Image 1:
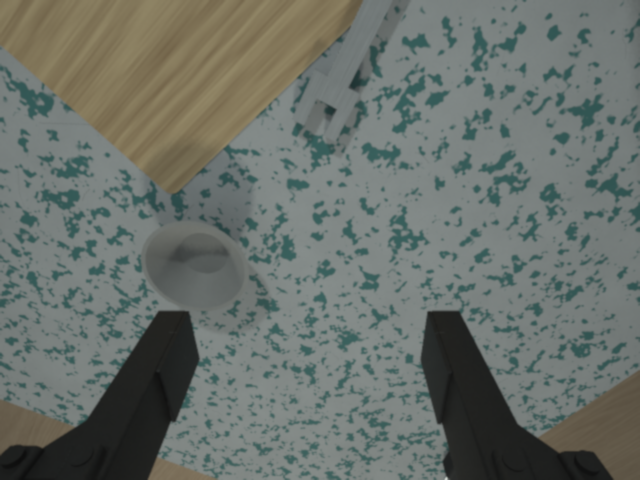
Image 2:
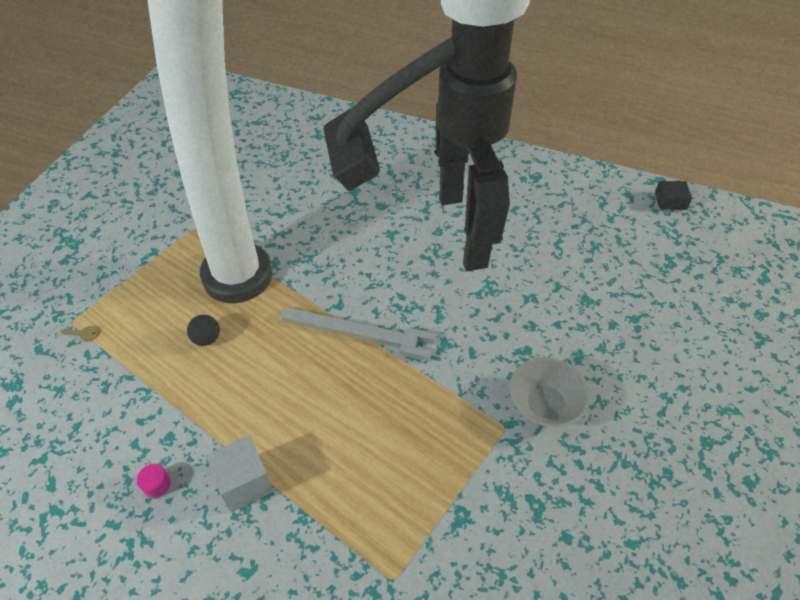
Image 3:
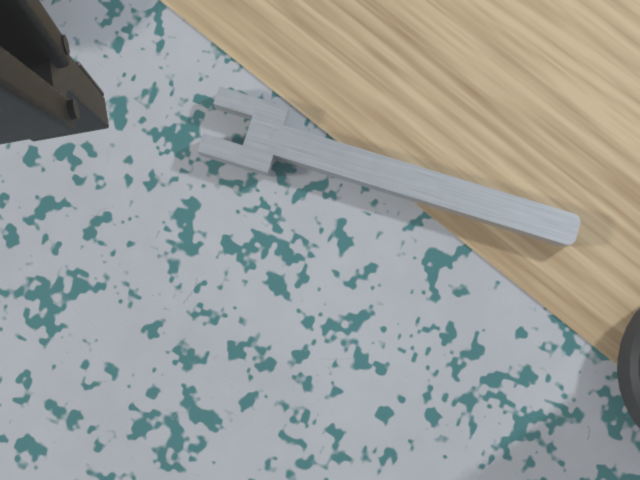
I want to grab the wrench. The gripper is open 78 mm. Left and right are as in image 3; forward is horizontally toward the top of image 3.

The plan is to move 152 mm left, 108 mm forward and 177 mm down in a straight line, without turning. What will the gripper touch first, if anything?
The bowl
